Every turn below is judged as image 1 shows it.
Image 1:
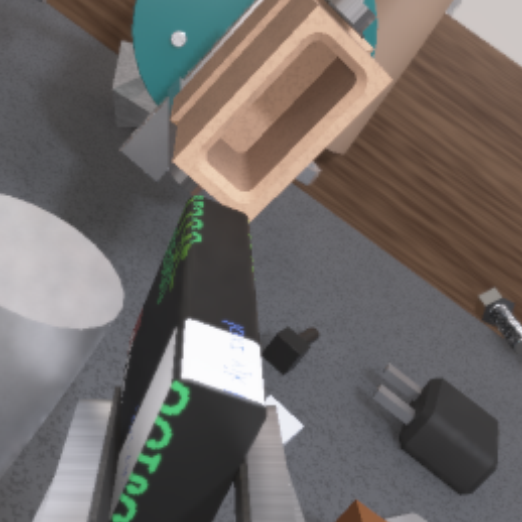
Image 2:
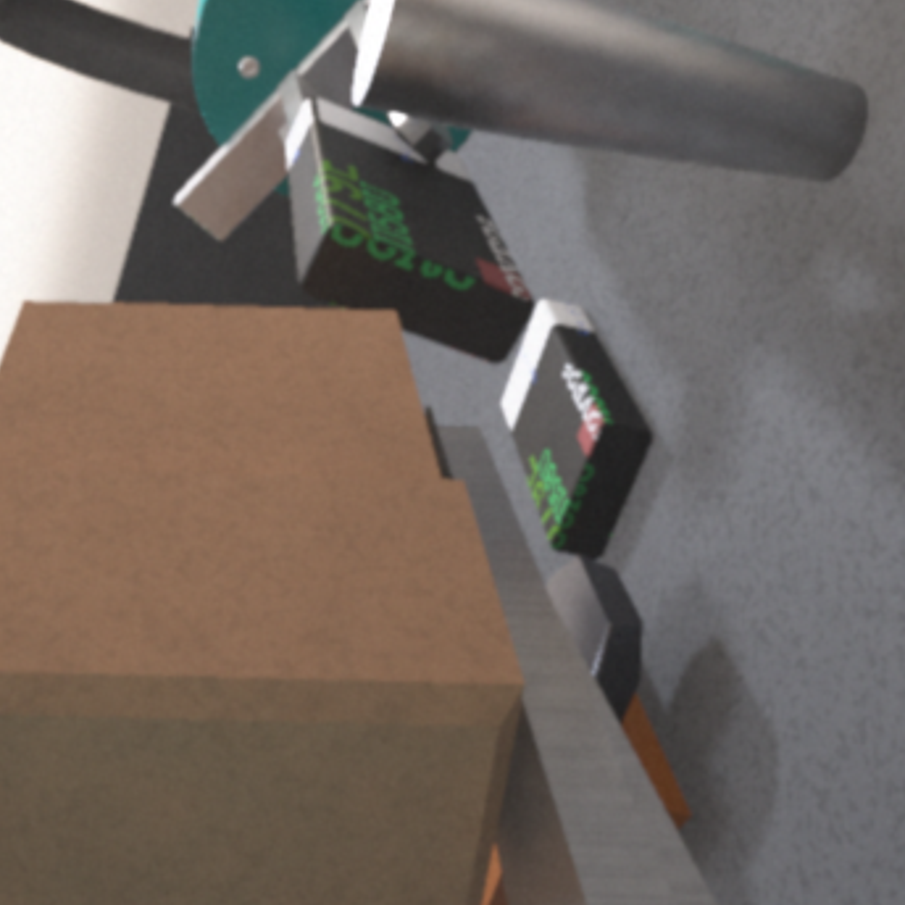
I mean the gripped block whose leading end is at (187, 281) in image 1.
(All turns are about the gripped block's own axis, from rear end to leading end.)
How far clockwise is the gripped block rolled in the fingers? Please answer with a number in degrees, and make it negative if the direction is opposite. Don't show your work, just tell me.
19.7
